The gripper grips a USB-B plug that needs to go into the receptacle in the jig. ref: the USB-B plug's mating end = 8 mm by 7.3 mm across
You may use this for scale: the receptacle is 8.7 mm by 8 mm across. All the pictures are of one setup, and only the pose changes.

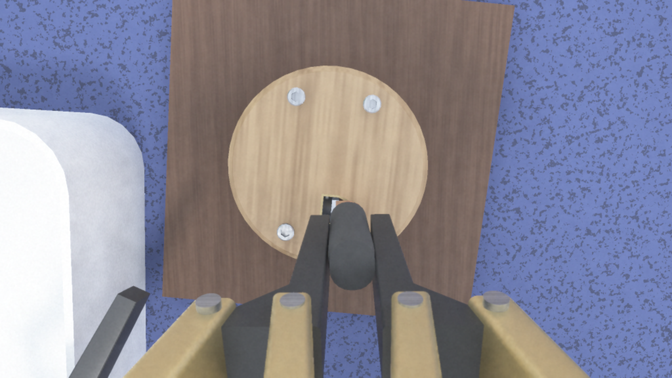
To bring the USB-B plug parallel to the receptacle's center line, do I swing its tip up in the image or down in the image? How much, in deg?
0°
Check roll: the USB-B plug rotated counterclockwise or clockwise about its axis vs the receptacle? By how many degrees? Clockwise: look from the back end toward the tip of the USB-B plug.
7° counterclockwise
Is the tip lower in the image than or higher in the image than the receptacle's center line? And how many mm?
0.4 mm lower
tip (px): [347, 212]

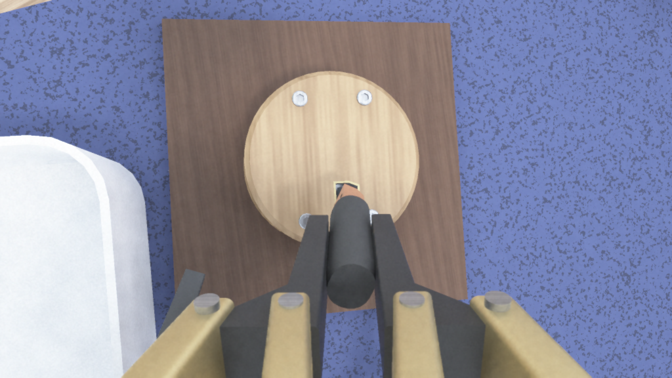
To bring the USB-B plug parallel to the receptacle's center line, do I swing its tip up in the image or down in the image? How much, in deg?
23° down
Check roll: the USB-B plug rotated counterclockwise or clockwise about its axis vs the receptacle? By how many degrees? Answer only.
25° clockwise
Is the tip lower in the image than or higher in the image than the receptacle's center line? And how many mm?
1.7 mm lower
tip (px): [349, 198]

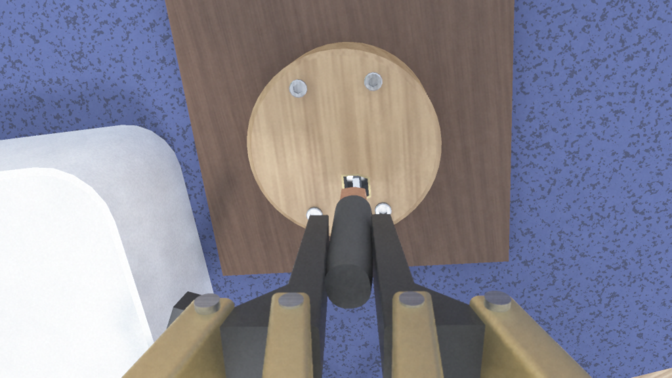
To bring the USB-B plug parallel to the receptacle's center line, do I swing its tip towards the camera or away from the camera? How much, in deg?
0°
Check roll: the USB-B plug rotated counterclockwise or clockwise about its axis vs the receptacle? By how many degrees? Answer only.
5° counterclockwise
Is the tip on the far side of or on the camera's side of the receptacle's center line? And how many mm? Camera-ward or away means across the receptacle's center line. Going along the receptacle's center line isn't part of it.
0.1 mm to the camera's side
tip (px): [355, 198]

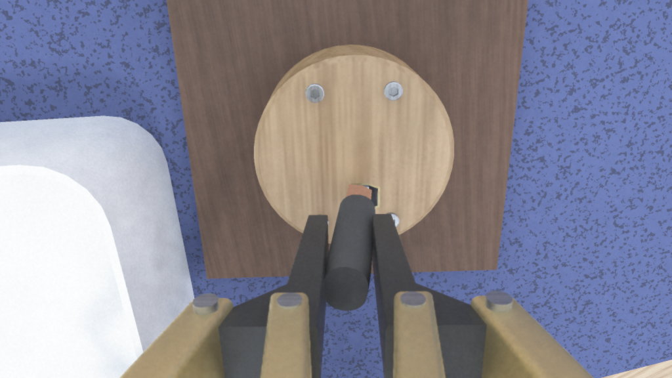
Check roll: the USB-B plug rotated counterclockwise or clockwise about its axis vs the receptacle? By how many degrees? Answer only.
6° clockwise
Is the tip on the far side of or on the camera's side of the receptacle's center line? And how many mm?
2.9 mm to the camera's side
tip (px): [359, 196]

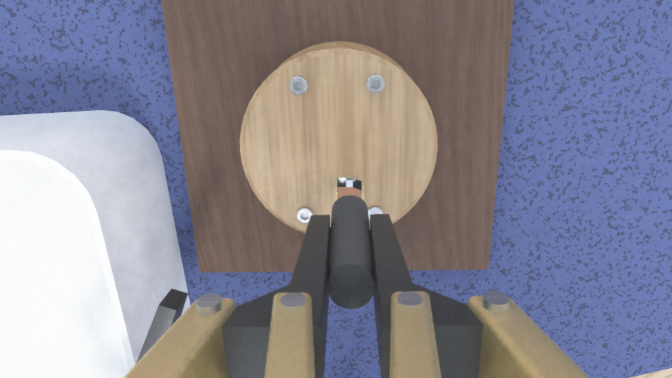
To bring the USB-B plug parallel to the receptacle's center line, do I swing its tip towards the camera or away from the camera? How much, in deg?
0°
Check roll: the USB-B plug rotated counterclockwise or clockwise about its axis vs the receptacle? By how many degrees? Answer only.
0°
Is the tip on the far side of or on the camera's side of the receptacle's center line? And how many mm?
0.0 mm
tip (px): [349, 198]

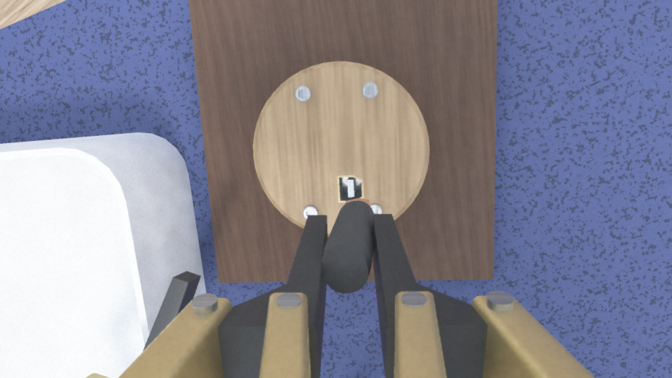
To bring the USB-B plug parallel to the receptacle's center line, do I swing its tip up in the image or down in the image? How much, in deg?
0°
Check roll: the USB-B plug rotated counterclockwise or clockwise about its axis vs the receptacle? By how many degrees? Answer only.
11° counterclockwise
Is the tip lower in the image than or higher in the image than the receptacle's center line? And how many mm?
2.1 mm lower
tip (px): [360, 210]

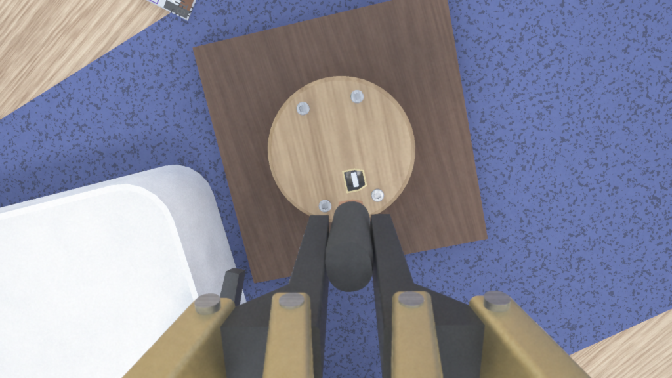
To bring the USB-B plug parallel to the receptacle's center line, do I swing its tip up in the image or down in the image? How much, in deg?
0°
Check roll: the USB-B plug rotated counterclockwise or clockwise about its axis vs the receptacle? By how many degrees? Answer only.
0°
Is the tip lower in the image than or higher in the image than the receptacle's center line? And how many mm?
0.0 mm
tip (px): [352, 211]

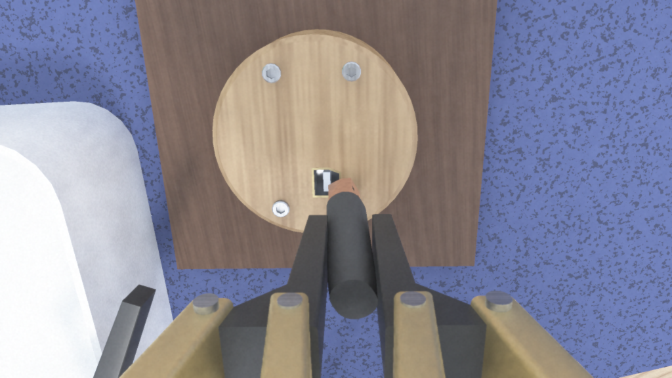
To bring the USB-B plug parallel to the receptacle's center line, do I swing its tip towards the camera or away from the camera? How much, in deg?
7° away
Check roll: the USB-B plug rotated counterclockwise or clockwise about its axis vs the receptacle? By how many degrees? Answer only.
28° counterclockwise
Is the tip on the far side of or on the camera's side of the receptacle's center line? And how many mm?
0.7 mm to the far side
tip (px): [344, 189]
